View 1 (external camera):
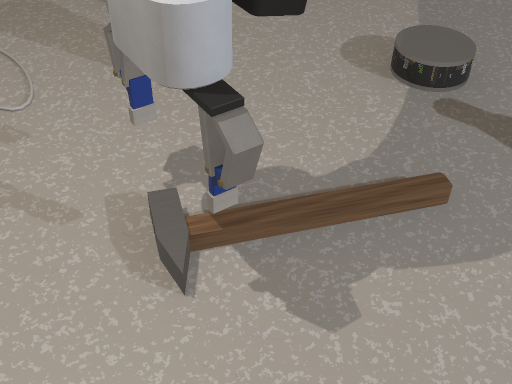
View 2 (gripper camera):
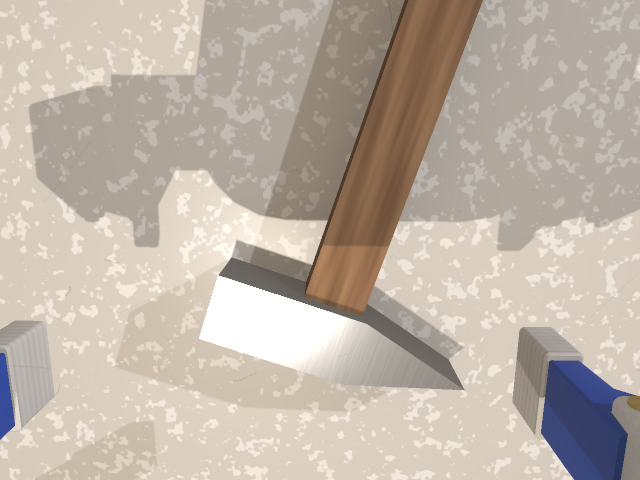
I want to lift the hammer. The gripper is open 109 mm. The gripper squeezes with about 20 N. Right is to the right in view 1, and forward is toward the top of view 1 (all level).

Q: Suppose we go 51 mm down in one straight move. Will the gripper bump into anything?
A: No
